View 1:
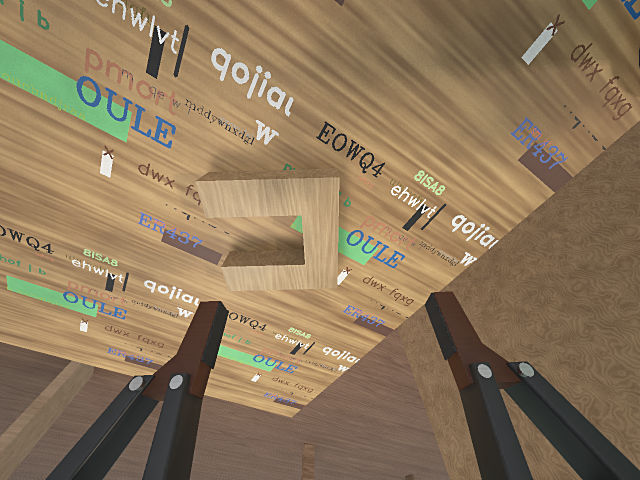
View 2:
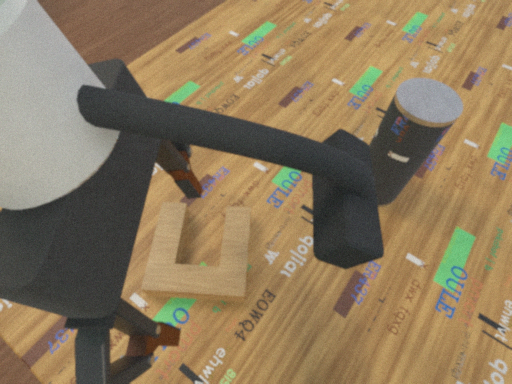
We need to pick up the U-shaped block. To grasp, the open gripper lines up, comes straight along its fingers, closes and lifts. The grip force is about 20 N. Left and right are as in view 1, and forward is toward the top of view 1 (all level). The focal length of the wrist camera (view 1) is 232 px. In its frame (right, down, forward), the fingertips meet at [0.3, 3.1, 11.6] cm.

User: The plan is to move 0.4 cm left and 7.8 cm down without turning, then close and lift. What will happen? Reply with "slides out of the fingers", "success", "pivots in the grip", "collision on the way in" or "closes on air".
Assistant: success

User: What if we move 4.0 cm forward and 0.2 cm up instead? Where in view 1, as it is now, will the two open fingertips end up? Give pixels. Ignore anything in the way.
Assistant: [202, 240] and [453, 229]

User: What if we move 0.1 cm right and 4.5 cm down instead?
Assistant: [249, 255] and [401, 248]

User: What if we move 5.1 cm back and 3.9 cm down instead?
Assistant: [256, 315] and [390, 310]

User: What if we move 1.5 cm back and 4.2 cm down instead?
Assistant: [250, 276] and [397, 270]
